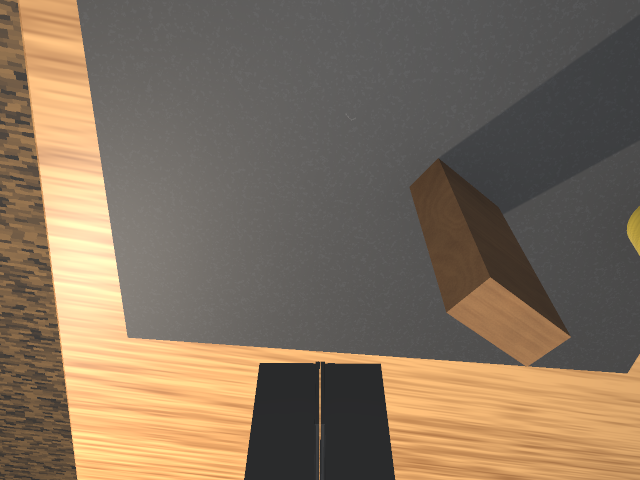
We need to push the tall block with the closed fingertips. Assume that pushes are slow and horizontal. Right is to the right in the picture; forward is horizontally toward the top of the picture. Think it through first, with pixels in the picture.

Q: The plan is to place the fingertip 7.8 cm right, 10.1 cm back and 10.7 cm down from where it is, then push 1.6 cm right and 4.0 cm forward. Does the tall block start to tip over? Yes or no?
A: Center of mass: (477, 250)
Path: (464, 358) to (510, 302)
The push is 11.7 cm up, and the edge of the base is 1.6 cm past the center of mass.
Tipping takes table friction over about 0.1, and most tables have more.
Answer: Yes
